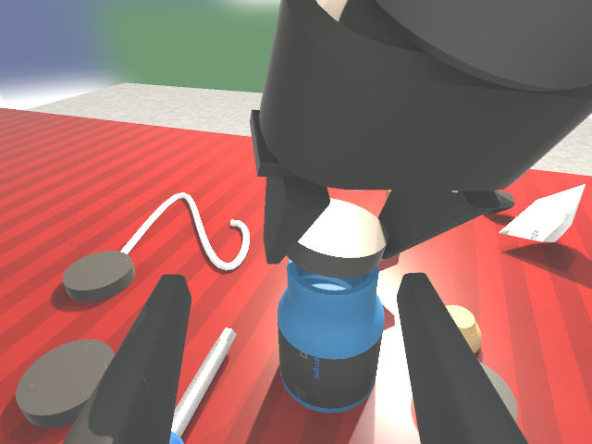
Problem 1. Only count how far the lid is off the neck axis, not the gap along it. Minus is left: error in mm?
-1.7 mm
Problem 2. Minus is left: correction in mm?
1.7 mm
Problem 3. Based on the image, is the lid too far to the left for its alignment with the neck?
Yes
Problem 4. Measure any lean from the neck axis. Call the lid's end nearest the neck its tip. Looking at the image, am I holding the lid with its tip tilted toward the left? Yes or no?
Yes
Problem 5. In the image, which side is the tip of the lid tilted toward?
Left
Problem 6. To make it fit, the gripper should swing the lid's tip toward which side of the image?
Right
